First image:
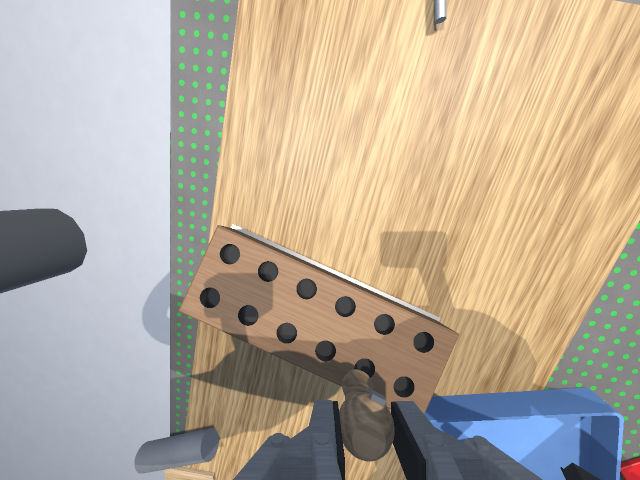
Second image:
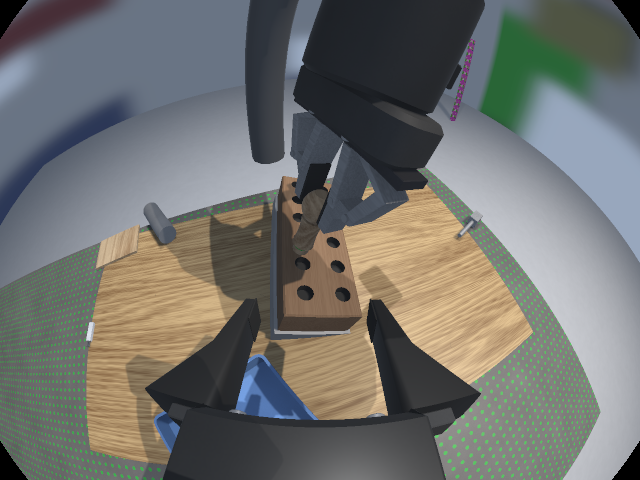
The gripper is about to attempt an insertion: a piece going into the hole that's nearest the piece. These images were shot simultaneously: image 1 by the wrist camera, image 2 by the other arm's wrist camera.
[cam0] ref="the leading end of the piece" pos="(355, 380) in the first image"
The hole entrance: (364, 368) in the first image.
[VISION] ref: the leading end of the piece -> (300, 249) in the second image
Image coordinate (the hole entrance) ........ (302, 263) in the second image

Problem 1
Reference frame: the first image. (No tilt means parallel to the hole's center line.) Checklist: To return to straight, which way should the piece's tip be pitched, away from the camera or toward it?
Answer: The tip should be pitched 6.5° toward the camera.
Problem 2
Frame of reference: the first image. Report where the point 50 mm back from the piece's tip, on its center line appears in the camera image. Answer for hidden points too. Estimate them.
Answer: (367, 432)
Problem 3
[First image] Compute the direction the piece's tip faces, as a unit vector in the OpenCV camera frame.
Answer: [0.07, 0.12, 0.99]
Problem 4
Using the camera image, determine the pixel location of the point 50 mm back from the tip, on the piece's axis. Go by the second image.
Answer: (321, 200)
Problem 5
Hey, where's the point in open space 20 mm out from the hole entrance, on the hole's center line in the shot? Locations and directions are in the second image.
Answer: (308, 248)
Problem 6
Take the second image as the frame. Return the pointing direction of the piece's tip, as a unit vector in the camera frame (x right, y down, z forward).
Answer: [-0.34, 0.71, 0.62]
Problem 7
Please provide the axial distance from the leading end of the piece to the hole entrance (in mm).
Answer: 10.8 mm
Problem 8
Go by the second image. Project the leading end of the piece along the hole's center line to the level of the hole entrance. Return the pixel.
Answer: (297, 257)
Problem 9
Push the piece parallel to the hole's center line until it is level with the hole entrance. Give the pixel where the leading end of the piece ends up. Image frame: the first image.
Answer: (353, 371)
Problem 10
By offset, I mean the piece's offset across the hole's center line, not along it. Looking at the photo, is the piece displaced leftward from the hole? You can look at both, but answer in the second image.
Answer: Yes
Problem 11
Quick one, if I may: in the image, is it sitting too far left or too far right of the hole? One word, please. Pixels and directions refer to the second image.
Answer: left
